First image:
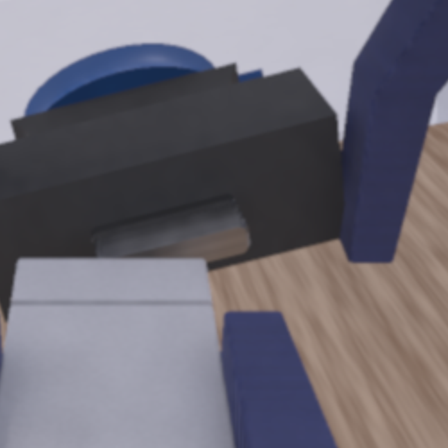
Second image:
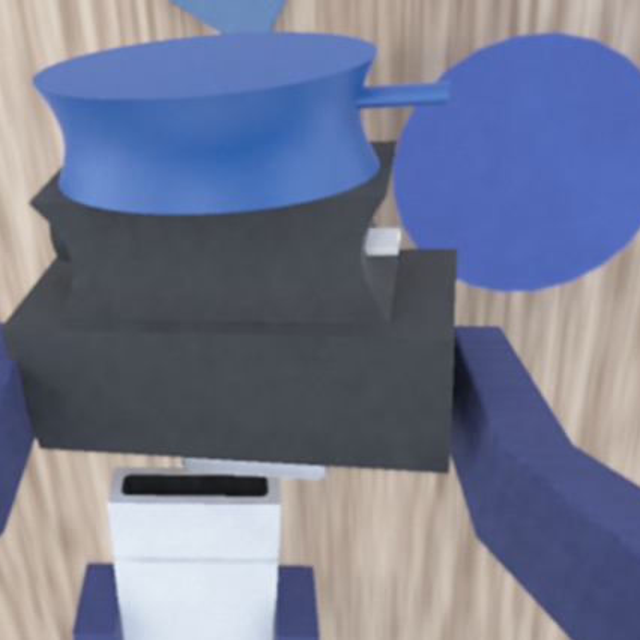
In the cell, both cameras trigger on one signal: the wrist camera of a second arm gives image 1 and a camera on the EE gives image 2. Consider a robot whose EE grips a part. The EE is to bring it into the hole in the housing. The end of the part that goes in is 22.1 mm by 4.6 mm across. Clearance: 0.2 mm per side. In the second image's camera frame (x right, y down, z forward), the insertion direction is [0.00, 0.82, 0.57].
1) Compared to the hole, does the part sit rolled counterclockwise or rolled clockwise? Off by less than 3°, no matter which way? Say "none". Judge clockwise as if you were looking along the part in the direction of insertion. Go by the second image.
Clockwise
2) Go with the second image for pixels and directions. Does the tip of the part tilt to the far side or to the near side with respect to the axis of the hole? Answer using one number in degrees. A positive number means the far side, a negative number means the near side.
2
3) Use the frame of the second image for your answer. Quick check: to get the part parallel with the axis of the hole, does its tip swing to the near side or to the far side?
Near side
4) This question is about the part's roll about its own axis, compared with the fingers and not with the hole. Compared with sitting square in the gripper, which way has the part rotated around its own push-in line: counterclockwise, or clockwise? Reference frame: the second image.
It has rotated clockwise, by 12 degrees.
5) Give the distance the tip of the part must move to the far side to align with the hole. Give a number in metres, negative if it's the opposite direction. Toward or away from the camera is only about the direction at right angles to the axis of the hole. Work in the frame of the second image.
0.0019
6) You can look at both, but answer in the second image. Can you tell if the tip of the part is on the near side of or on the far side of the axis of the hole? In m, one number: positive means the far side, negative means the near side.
-0.0019
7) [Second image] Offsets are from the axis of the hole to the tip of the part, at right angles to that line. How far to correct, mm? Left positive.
9.1 mm
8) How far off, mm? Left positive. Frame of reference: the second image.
-9.1 mm
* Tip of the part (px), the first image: (175, 256)
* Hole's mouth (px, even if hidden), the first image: (111, 285)
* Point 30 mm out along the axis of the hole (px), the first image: (111, 195)
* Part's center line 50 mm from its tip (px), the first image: (128, 122)
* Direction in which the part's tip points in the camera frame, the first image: [0.12, 0.59, -0.80]
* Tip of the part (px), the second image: (255, 465)
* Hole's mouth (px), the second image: (195, 485)
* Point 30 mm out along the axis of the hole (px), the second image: (189, 316)
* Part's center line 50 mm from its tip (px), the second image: (208, 139)
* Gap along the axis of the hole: 0.0055 m
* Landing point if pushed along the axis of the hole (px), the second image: (255, 493)
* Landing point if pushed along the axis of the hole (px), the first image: (177, 275)
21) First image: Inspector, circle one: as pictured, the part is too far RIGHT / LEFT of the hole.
Right
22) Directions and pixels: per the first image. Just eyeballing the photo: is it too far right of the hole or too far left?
It's too far right.
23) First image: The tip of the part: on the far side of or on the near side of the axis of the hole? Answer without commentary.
Near side
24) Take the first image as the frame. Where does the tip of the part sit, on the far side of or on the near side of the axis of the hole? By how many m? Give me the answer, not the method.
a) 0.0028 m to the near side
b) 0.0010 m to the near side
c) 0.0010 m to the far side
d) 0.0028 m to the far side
b
